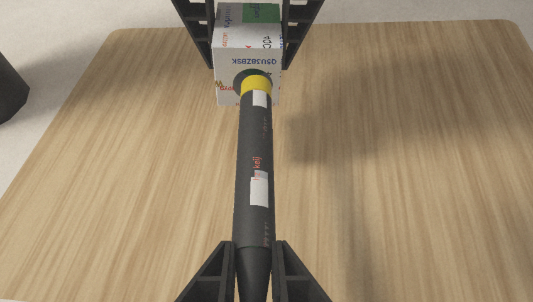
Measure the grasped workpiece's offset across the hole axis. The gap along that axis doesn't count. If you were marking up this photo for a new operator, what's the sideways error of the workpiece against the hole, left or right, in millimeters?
Right, 1.7 mm
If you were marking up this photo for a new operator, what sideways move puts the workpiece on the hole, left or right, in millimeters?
Left, 1.7 mm
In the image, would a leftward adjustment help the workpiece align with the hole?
Yes
